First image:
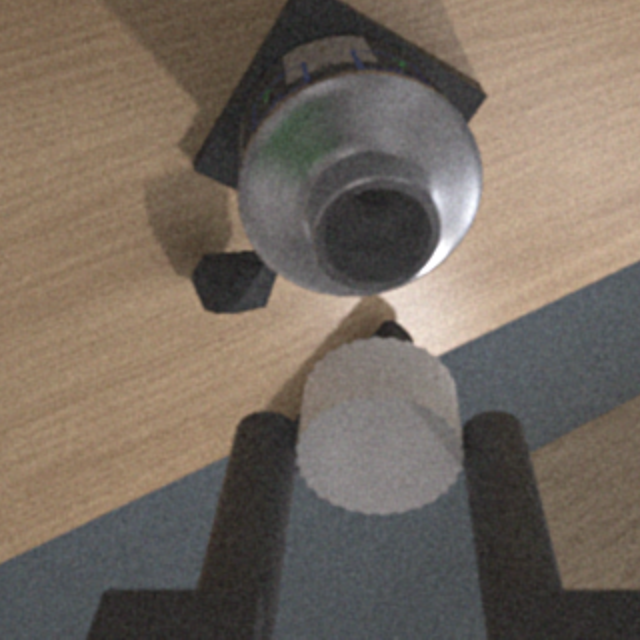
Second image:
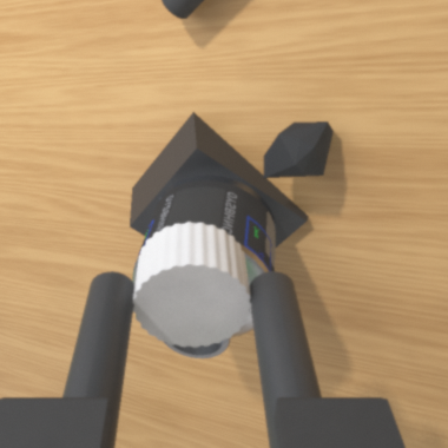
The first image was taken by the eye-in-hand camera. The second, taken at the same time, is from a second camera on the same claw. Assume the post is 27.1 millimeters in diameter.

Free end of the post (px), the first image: (378, 237)
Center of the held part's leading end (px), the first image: (380, 396)
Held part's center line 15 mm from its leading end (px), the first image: (380, 452)
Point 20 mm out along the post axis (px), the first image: (397, 295)
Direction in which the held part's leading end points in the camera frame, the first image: [0.00, -0.43, 0.90]
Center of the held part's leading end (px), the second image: (192, 263)
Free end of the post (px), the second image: (193, 335)
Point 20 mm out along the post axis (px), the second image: (182, 391)
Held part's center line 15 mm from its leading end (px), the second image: (192, 303)
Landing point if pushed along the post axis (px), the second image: (193, 256)
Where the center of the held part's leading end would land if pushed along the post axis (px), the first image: (377, 386)
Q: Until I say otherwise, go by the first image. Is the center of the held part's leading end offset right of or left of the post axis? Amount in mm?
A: Left, 9 mm
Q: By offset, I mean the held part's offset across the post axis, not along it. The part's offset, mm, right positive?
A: -9 mm
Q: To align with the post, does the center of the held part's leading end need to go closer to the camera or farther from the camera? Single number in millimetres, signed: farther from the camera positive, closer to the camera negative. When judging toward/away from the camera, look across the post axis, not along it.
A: -38
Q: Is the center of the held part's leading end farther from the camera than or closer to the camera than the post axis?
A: Farther
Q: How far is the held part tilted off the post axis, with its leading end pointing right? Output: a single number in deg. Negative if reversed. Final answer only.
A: 10
